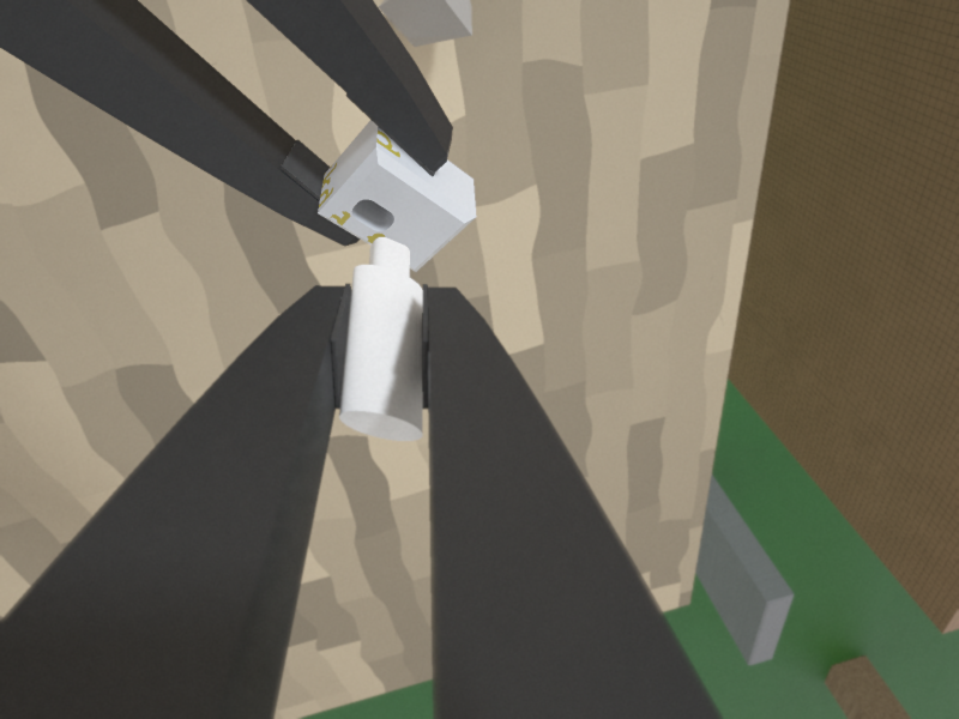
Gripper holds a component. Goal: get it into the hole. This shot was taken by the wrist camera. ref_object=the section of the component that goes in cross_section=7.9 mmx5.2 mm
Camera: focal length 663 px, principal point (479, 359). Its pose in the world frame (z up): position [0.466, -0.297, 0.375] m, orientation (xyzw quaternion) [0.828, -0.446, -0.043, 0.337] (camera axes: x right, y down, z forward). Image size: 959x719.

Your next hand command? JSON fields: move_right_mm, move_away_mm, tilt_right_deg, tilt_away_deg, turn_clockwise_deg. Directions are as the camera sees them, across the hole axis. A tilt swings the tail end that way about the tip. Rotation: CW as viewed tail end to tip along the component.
{"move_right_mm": -3.9, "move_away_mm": 0.7, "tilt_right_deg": 0, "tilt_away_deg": 0, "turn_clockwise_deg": 11}
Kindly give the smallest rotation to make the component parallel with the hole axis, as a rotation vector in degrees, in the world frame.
[0, 0, 0]
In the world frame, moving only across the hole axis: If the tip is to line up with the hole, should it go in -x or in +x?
-x
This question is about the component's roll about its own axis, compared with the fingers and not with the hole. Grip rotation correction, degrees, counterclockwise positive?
+28.0°
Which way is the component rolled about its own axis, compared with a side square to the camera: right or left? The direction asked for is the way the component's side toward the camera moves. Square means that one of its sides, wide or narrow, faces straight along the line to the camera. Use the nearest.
right
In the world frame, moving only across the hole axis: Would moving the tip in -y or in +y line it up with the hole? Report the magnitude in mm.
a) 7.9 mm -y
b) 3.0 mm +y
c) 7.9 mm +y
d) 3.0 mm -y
b
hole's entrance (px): (373, 215)
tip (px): (390, 249)
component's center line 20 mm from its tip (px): (386, 321)
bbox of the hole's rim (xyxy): [352, 199, 394, 231]
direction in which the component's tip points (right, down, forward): [-0.05, -0.77, 0.63]
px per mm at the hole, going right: 4.7
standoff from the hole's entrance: 11.2 mm
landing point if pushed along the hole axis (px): (391, 215)
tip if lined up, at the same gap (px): (370, 250)
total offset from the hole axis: 4.0 mm
